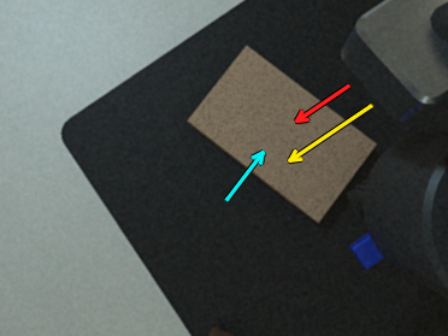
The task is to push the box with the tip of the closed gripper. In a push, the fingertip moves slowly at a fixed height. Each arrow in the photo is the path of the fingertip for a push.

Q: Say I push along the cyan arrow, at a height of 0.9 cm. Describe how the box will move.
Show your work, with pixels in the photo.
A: The push goes from (227, 199) to (262, 152).
In the photo, it goes mostly up.
The center of mass is at (279, 133).
The push's line passes through the center of mass.
Pushing up, through the center of mass, slides it with almost no turn.
Answer: It slides along with almost no turn.
